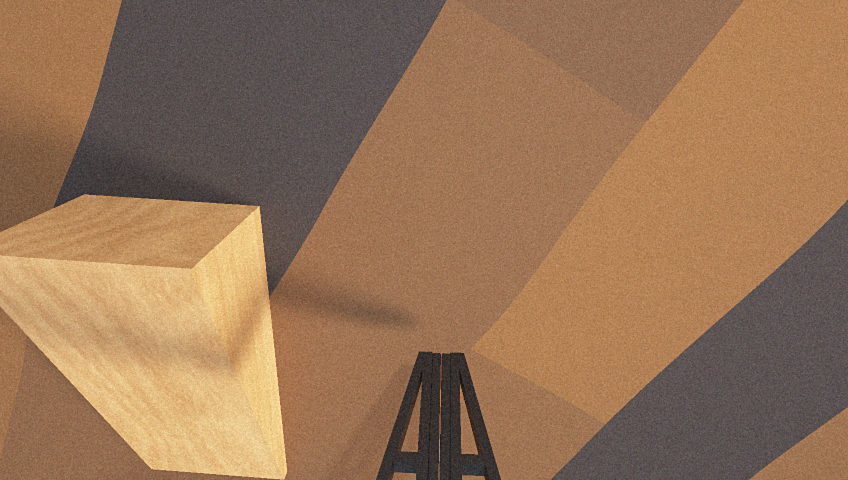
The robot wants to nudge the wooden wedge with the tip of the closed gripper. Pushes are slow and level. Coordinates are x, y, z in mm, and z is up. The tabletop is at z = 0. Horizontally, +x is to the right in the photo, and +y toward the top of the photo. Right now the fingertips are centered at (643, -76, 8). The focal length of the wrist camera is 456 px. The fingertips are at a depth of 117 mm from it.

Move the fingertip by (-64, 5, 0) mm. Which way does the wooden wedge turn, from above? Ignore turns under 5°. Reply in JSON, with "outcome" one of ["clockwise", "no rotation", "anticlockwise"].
{"outcome": "no rotation"}

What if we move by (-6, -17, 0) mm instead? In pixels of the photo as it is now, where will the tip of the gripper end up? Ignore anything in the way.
(417, 406)

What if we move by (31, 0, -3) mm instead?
(562, 354)
